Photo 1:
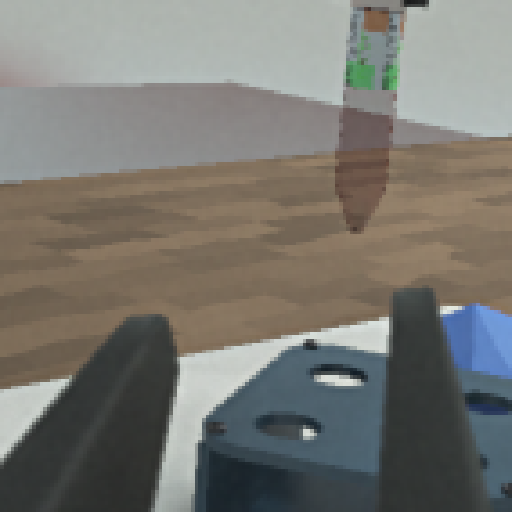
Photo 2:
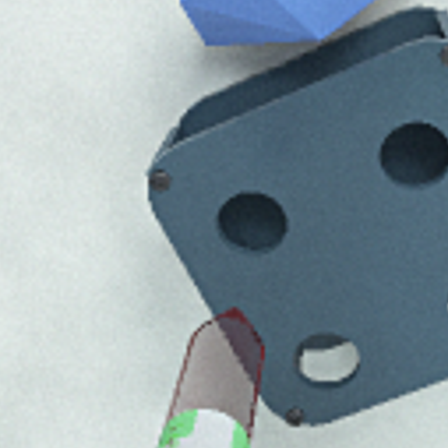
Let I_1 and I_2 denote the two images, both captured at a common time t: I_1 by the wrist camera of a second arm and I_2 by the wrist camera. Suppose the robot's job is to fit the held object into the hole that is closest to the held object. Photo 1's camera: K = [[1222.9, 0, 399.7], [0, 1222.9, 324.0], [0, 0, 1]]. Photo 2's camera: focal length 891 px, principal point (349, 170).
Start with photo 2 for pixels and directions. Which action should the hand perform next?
It's lined up and straight, so slide it straight in.
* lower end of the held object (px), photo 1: (355, 231)
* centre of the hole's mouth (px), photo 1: (338, 374)
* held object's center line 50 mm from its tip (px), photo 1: (376, 32)
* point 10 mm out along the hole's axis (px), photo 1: (342, 339)
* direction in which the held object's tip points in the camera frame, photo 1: [-0.11, 0.95, 0.29]
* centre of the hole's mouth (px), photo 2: (252, 224)
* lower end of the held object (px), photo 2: (234, 315)
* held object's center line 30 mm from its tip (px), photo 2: (211, 416)
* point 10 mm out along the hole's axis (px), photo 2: (247, 244)
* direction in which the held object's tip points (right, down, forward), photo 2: [0.00, -0.37, 0.93]
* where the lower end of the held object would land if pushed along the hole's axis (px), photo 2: (255, 224)
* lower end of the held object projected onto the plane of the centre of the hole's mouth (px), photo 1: (340, 375)
